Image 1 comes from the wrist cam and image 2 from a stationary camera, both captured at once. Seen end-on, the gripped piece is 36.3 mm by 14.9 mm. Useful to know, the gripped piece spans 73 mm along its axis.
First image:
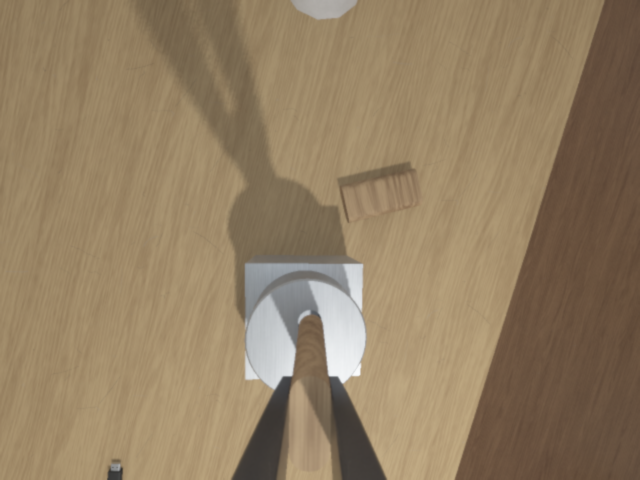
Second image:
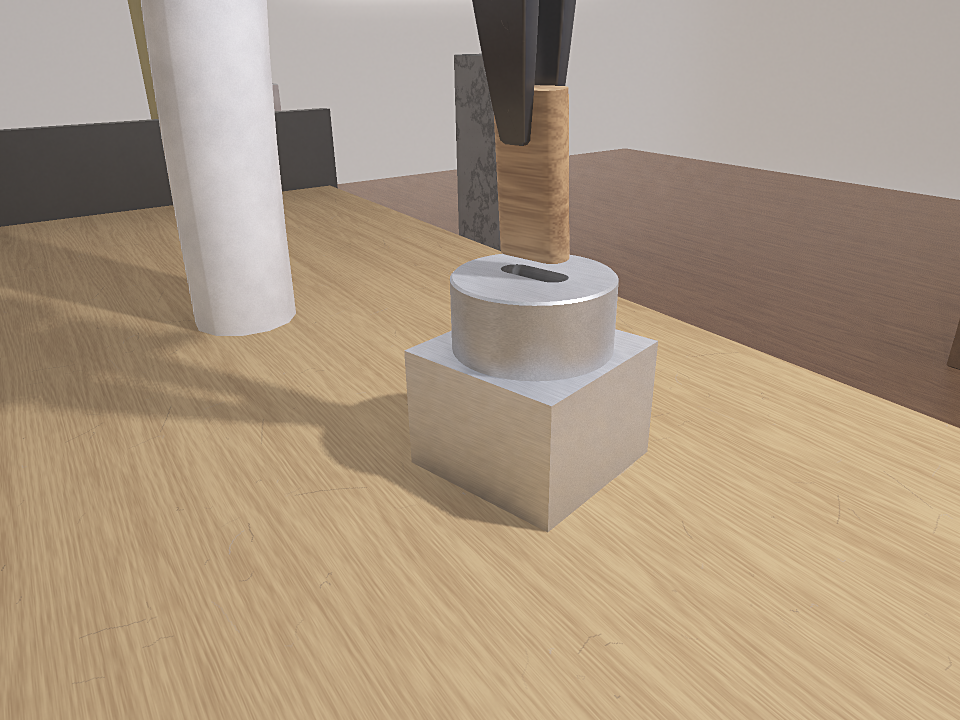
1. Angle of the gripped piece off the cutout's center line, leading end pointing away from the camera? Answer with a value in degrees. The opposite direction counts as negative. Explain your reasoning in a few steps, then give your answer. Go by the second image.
If it were straight, the gripped piece would be seen about 74° from end-on
It's seen about 71° from end-on
Its back end leans 74 - 71 = 3° nearer to the camera, so its leading end points further from the camera
Answer: 3
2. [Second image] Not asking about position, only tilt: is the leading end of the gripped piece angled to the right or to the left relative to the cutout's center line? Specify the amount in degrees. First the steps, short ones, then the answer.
Leading end at (534, 254)
50 mm back along its center line: (531, 144)
If it were straight, that would be at (536, 143)
The difference has a component of 5.0 px to the left
At about 2.3 px/mm, that's 5.0 / 2.3 = 2.2 mm
Its back end leans asin(2.2 / 50) = 3° that way, so its leading end points to the right
Answer: 3° right
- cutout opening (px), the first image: (309, 338)
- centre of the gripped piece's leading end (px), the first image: (310, 343)
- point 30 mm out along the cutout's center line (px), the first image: (313, 359)
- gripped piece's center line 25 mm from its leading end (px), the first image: (310, 362)
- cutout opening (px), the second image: (534, 273)
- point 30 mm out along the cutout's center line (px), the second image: (535, 209)
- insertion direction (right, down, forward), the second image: [0.02, 0.91, 0.42]
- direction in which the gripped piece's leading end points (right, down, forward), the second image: [0.06, 0.88, 0.46]
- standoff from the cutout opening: 9.0 mm
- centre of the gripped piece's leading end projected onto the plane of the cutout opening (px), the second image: (533, 272)
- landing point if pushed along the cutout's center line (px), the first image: (310, 337)
